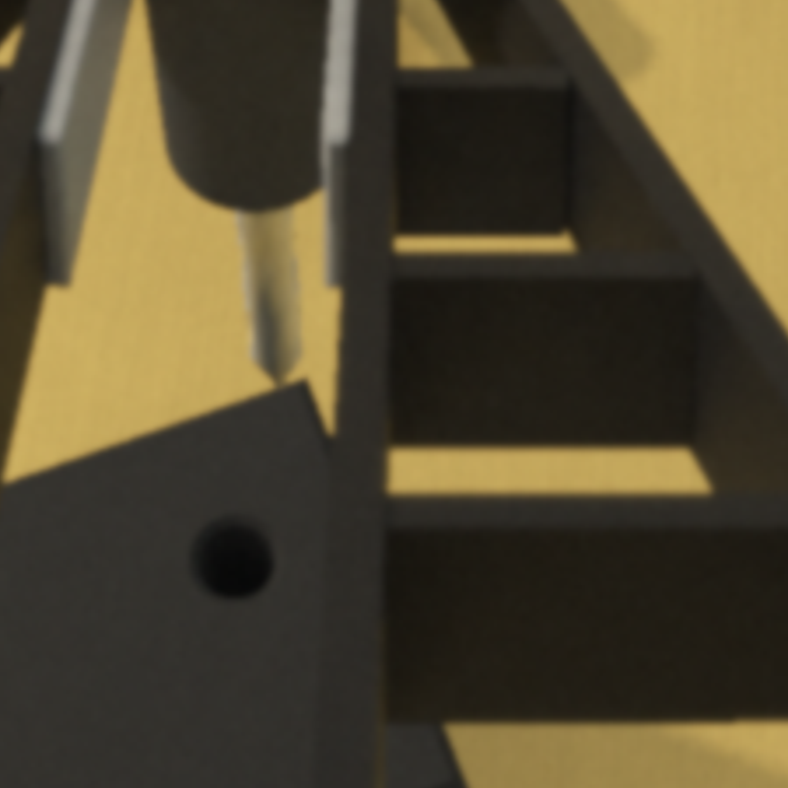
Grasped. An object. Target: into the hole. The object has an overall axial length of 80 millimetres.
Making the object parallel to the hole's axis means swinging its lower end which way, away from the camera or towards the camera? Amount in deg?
0.0°
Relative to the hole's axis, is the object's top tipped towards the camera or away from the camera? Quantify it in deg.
0.0°
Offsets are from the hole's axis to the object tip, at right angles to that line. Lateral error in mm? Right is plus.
4 mm
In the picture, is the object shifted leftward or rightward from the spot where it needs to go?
It's shifted rightward.
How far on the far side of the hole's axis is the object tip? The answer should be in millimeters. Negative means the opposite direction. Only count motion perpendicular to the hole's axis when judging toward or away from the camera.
5
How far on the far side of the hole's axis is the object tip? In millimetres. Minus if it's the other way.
5
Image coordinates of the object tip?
[279, 385]
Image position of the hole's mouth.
[236, 558]
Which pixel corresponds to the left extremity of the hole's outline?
[196, 563]
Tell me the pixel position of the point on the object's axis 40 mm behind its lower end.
[247, 20]
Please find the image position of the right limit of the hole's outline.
[275, 553]
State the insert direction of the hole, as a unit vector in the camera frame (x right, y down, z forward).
[-0.02, 0.61, 0.80]
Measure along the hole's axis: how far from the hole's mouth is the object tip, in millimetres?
14 mm
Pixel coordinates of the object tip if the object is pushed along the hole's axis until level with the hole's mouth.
[288, 481]
